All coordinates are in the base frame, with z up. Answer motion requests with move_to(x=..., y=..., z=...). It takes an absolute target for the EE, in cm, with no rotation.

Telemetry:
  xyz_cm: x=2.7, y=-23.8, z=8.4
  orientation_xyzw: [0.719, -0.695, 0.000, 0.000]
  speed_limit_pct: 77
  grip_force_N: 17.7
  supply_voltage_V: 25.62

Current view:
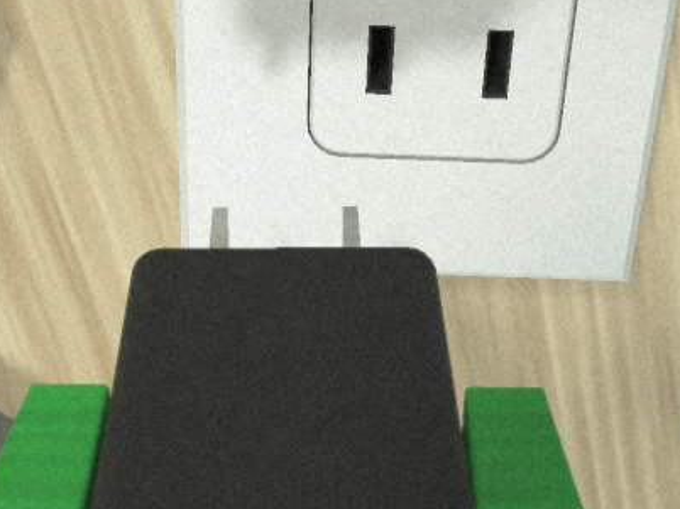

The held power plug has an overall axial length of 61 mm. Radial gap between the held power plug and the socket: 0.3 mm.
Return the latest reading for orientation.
[0.719, -0.695, 0.000, 0.000]
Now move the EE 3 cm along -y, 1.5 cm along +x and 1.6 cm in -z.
move_to(x=4.2, y=-26.8, z=6.8)
